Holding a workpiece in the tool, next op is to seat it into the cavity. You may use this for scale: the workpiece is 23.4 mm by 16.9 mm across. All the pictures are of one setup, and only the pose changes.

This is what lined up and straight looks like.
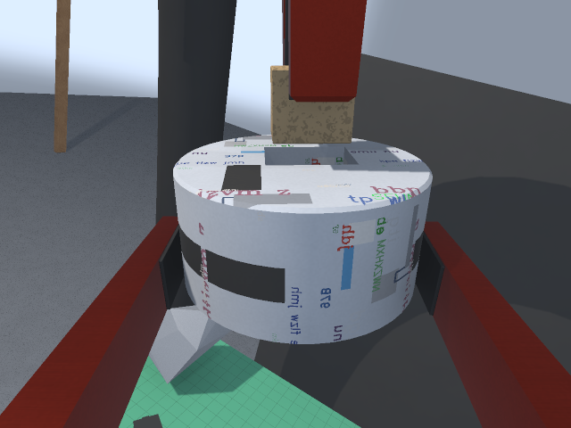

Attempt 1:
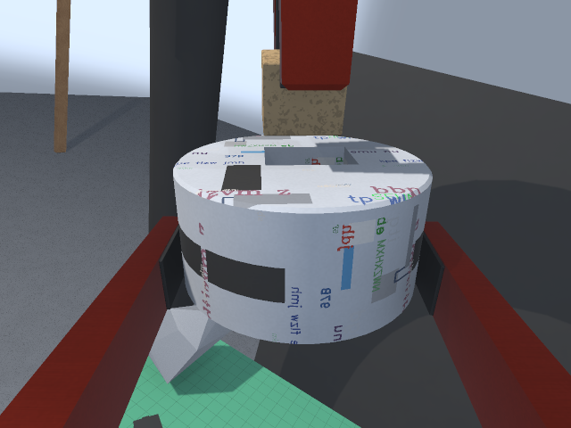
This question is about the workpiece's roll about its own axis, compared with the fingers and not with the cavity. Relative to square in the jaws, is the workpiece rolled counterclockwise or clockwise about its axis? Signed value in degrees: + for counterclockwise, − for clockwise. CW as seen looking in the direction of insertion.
0
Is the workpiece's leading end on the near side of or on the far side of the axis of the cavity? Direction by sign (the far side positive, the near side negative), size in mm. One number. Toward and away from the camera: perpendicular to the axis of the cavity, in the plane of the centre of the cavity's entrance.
1.6
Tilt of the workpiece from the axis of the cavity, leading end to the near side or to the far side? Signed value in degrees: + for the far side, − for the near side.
10

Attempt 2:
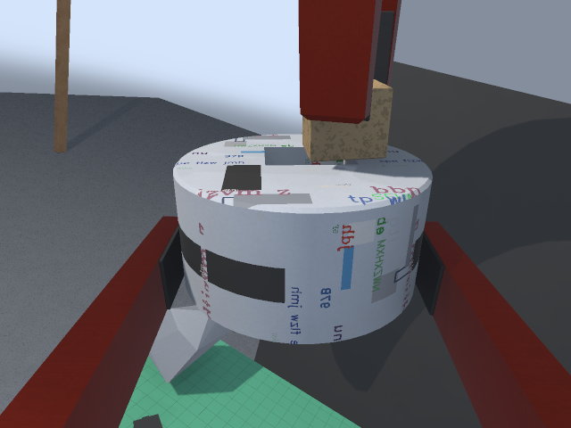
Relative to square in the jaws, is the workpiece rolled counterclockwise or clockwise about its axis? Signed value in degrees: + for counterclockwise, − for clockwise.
28
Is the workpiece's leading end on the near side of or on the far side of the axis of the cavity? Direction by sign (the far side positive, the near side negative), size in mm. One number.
2.2
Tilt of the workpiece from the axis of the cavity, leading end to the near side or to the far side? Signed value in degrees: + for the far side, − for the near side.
3

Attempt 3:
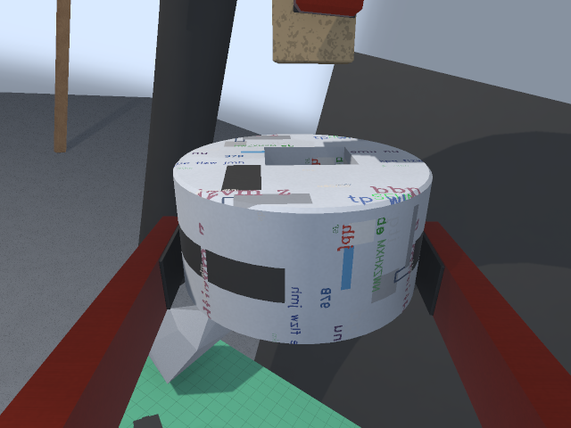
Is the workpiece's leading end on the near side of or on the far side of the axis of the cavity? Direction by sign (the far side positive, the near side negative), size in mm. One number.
7.3
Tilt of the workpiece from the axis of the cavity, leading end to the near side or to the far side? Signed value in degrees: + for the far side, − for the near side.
-5

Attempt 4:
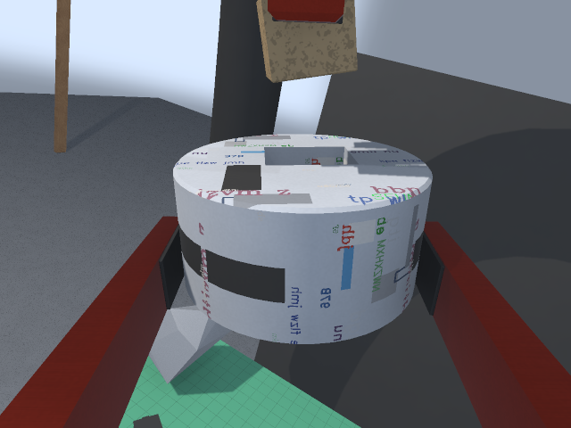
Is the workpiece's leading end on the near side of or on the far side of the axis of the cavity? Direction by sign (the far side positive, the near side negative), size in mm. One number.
-3.5
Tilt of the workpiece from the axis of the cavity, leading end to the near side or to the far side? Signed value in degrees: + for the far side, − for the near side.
1

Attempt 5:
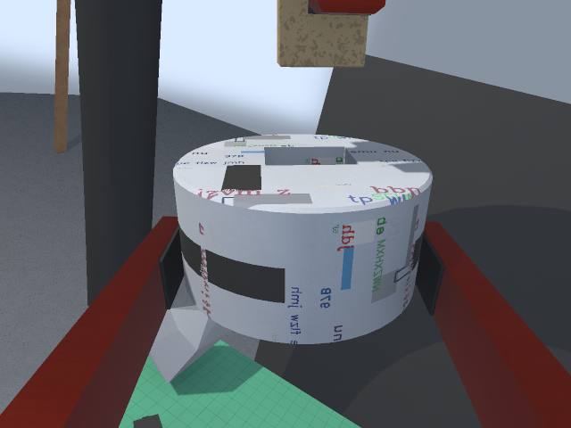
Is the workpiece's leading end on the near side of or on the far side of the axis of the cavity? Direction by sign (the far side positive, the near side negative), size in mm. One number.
0.6
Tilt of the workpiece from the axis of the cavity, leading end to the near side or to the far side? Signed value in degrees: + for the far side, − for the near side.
0

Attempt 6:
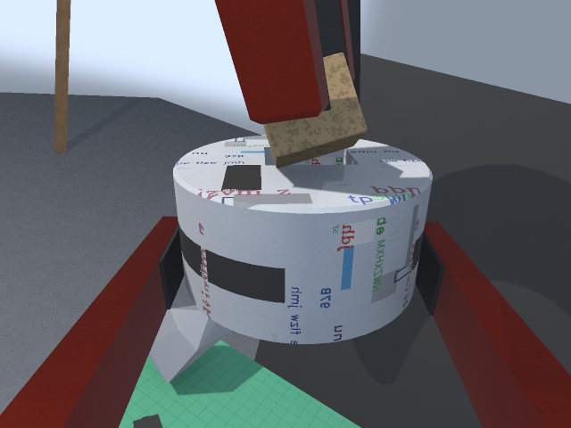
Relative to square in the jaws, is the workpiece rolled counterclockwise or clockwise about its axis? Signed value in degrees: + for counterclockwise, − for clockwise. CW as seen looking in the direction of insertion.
31
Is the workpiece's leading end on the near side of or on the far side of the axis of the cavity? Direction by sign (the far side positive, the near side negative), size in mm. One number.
-20.4
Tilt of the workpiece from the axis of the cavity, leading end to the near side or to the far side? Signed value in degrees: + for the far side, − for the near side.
-26

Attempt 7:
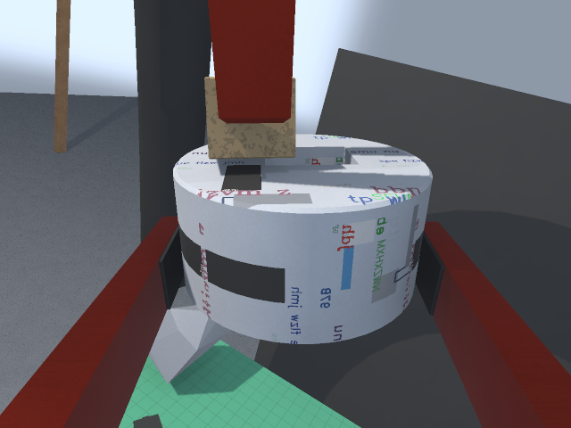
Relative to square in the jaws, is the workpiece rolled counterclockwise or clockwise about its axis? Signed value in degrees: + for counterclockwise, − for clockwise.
4
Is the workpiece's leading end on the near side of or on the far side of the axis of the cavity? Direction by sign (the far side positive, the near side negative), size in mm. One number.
-11.6
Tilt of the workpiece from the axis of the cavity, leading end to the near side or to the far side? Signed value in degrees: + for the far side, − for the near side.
-9
